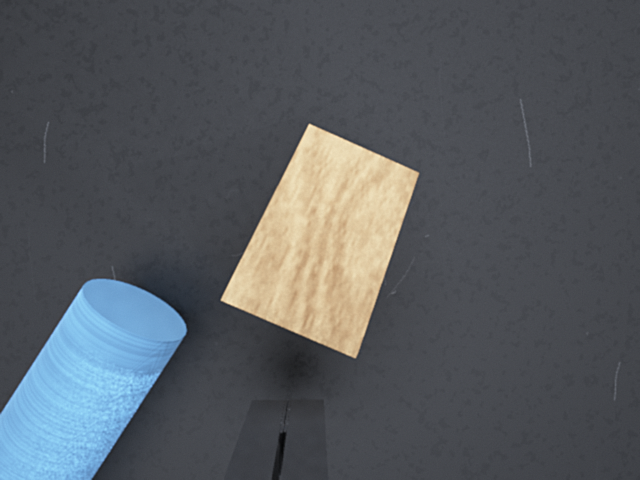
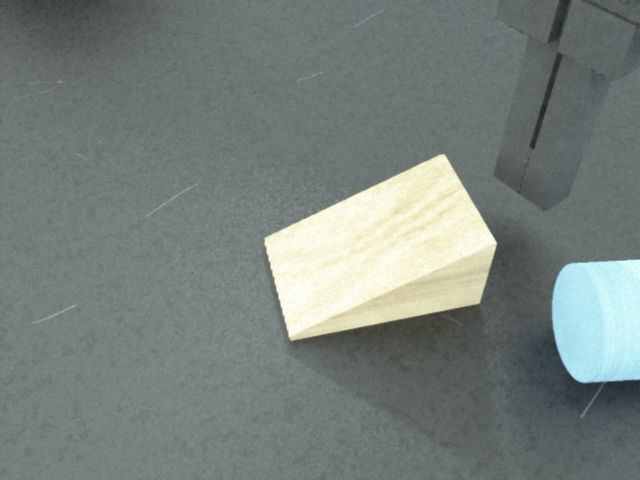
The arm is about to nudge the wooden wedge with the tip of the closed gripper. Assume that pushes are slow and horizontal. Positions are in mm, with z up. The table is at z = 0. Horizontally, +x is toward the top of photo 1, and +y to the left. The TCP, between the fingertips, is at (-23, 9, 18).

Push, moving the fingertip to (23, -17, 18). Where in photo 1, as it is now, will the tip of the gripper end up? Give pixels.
(356, 296)

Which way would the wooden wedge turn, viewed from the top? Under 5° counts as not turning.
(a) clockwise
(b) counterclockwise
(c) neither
b

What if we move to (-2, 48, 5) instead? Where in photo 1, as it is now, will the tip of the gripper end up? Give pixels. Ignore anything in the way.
(193, 351)

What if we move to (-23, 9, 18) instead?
(288, 418)
